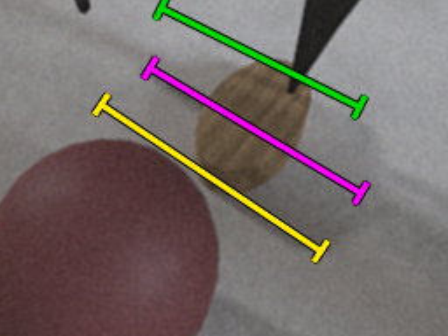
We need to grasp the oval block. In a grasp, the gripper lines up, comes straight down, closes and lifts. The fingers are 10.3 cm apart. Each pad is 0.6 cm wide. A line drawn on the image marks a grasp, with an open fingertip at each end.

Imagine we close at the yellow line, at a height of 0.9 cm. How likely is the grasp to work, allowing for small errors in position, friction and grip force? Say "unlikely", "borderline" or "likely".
unlikely
